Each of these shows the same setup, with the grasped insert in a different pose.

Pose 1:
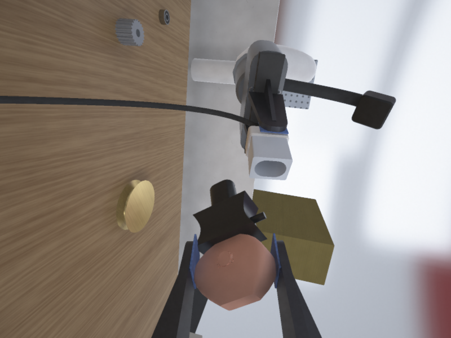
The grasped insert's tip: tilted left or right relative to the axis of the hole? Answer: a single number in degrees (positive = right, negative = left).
-9
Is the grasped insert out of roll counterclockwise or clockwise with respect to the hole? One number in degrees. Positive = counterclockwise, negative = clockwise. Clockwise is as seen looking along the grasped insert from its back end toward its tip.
+33
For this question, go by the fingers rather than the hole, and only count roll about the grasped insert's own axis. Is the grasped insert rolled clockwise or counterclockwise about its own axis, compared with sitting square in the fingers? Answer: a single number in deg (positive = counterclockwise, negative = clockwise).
+27
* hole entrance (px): [270, 169]
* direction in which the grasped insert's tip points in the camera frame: [-0.14, -0.66, 0.74]

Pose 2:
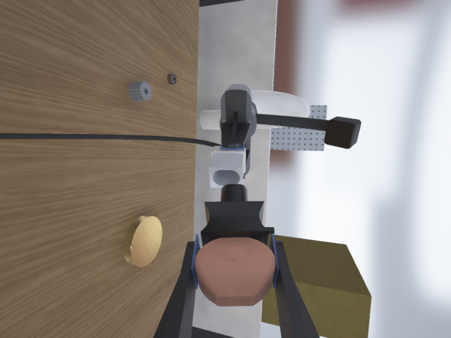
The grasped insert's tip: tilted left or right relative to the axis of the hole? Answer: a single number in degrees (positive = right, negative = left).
-4
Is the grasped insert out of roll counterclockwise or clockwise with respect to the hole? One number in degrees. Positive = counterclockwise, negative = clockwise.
0
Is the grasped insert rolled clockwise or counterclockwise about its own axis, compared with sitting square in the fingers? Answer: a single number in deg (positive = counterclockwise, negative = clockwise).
0
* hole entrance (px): [226, 178]
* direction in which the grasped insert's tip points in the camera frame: [0.00, -0.61, 0.79]

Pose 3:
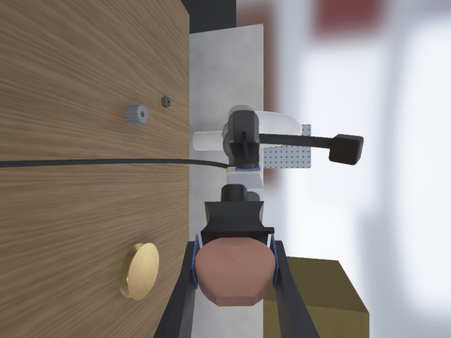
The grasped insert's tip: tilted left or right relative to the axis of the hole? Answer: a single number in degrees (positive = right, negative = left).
+1
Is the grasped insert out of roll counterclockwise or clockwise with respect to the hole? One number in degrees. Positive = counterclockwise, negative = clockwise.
0
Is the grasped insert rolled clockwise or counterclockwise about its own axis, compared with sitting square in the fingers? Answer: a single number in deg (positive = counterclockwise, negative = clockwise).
0
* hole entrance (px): [245, 199]
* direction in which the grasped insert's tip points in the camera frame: [0.00, -0.61, 0.79]

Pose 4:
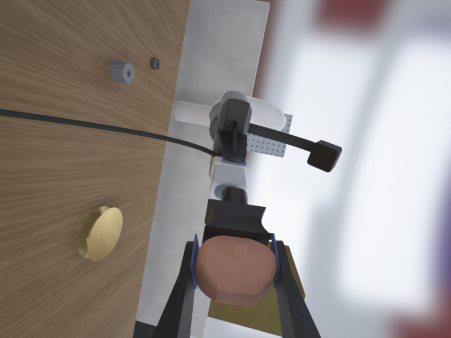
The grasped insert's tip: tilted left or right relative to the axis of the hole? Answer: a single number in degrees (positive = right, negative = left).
+1
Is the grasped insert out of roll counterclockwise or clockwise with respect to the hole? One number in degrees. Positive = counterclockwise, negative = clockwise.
+1
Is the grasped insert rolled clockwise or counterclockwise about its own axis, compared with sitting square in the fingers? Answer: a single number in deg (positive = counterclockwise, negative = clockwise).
-12
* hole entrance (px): [227, 192]
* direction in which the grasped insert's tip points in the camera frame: [0.00, -0.55, 0.84]

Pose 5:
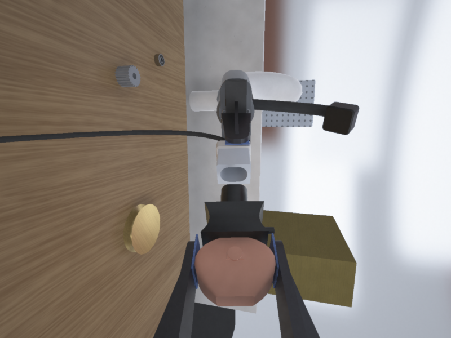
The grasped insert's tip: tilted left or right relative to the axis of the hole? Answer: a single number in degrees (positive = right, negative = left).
0
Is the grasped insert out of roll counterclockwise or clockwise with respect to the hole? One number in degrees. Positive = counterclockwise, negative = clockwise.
0
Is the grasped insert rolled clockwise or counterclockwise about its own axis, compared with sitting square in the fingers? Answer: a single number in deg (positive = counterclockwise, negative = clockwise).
0
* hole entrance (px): [233, 174]
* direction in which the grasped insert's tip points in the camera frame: [0.00, -0.61, 0.79]

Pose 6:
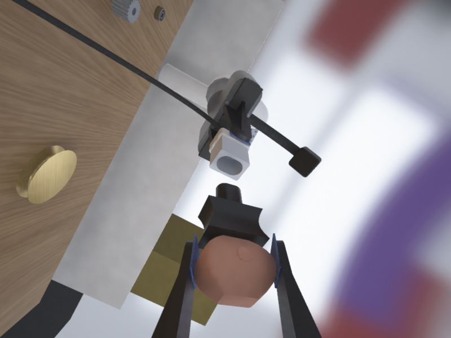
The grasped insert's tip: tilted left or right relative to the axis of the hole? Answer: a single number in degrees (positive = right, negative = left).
-3
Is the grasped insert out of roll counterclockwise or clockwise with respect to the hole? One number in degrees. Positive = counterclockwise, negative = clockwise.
+9
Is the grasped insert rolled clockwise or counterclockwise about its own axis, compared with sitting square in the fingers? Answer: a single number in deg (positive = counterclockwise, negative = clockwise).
-24
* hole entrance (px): [229, 166]
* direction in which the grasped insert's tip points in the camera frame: [-0.07, -0.62, 0.78]

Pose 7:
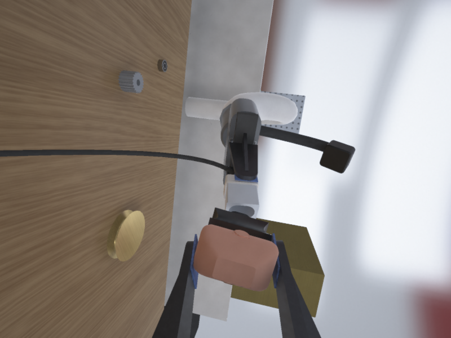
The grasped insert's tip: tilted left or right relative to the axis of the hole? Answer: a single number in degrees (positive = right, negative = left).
+2
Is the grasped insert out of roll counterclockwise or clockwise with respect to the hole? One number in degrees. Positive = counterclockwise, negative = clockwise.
-7
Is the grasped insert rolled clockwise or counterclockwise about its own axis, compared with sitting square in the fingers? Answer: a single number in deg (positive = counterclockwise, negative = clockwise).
-16
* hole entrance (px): [241, 211]
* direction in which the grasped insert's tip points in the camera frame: [0.06, -0.10, 0.99]

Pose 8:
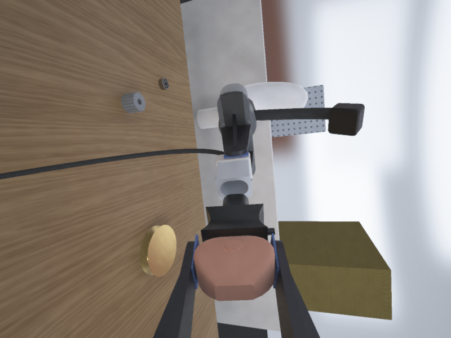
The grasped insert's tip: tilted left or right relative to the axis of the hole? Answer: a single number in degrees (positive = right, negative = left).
+1
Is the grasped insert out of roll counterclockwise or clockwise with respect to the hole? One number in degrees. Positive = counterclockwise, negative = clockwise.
-3
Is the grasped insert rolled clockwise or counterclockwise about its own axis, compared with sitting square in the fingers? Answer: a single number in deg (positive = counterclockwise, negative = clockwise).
+4
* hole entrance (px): [234, 188]
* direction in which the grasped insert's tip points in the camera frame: [0.02, -0.43, 0.90]
